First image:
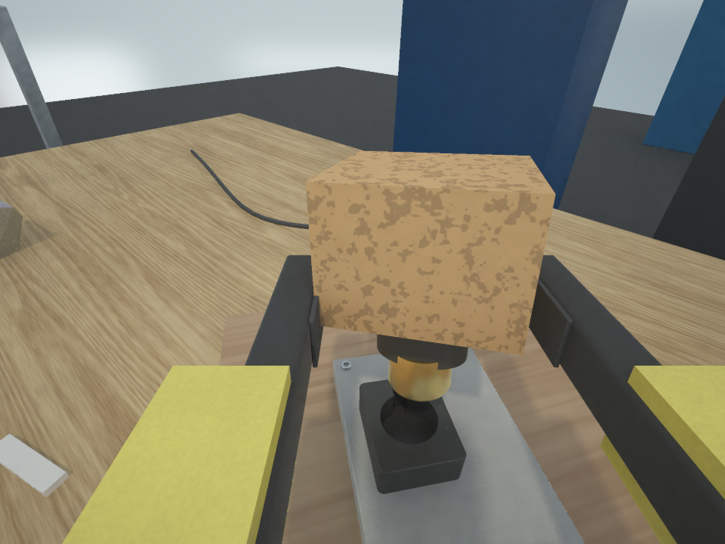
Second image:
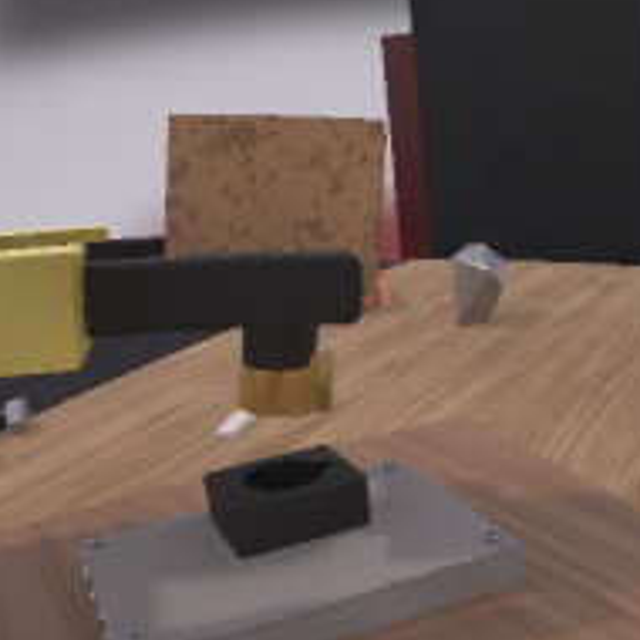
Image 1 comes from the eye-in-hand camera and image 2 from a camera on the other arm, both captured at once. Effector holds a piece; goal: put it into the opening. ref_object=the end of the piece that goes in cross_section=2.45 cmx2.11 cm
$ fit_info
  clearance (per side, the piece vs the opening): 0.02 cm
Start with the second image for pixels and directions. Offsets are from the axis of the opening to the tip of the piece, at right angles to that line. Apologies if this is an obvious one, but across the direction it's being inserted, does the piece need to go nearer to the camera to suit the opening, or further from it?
further
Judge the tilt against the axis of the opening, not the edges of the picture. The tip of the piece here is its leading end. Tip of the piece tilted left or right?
Left
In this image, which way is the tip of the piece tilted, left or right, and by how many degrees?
Left, 9 degrees
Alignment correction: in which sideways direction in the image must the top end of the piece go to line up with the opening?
Left
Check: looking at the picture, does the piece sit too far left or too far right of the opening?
Too far right
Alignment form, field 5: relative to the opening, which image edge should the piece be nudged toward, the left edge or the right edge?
Left edge
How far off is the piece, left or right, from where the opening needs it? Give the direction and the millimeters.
1.1 mm right
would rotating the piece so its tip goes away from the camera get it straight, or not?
yes
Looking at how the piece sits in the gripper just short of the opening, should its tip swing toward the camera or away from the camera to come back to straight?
Its tip should swing 3° away from the camera.
